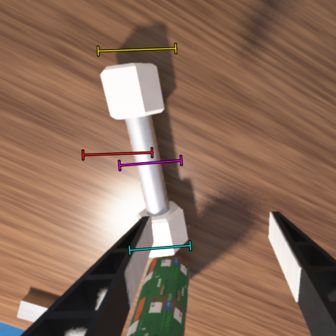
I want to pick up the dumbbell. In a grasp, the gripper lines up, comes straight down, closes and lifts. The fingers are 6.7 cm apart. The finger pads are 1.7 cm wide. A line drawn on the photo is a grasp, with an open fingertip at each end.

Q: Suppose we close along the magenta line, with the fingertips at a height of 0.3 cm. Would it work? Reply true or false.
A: true
